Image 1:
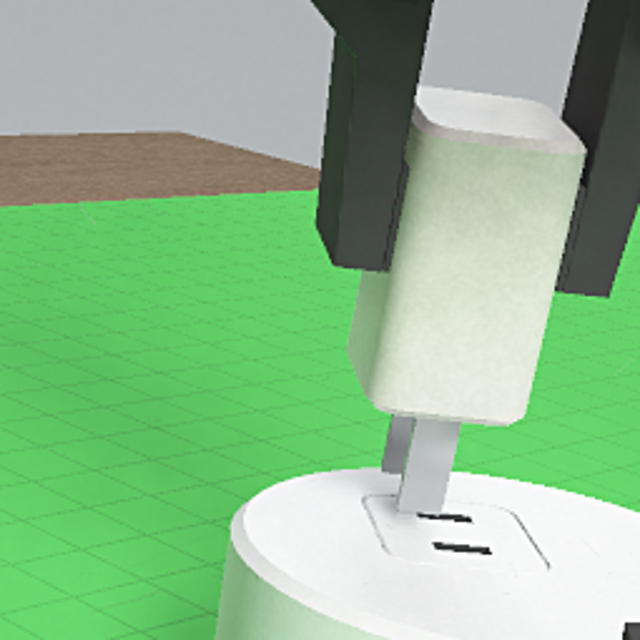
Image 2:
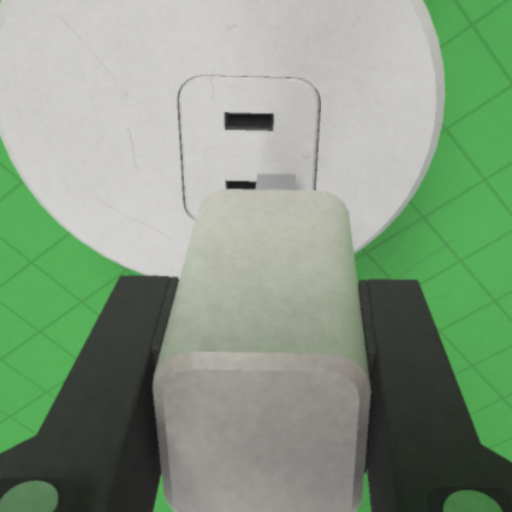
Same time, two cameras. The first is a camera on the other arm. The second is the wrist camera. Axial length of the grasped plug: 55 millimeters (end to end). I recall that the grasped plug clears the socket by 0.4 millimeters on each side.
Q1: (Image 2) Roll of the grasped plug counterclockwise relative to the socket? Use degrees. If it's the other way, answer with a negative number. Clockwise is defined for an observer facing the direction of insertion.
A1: 1.4

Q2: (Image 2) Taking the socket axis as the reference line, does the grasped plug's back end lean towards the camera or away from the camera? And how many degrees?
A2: 6.2 deg towards

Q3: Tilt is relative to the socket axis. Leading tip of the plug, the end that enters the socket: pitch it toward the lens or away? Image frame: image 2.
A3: Toward the lens

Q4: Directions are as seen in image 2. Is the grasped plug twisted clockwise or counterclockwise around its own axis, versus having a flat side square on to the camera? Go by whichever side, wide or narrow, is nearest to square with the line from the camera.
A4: Counterclockwise

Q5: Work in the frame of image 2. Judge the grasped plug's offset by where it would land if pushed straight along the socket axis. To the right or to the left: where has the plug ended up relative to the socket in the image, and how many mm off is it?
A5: To the right, 5 mm

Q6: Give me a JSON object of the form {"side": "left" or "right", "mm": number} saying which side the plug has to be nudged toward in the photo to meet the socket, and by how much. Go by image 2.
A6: {"side": "left", "mm": 5}

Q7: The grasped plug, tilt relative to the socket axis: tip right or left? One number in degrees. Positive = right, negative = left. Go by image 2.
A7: 1.2

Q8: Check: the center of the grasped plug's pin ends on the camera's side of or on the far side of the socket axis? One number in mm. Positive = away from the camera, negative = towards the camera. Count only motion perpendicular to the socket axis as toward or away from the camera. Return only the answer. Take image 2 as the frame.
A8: 9

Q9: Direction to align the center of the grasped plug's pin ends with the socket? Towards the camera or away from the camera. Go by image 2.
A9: Towards
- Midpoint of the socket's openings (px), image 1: (453, 532)
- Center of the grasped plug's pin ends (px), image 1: (409, 492)
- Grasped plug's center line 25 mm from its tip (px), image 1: (444, 328)
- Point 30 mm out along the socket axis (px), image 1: (489, 321)
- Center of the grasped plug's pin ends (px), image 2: (276, 211)
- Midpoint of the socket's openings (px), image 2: (249, 156)
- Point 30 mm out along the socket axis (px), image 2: (238, 269)
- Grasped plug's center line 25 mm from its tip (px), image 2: (271, 293)
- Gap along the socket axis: 2 mm
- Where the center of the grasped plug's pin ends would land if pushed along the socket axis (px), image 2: (276, 204)
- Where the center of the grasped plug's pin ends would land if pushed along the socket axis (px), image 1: (407, 506)

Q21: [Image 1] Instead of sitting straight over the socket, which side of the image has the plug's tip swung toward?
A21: Left

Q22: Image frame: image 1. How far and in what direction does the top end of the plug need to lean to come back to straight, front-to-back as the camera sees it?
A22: 5.9° away from the camera
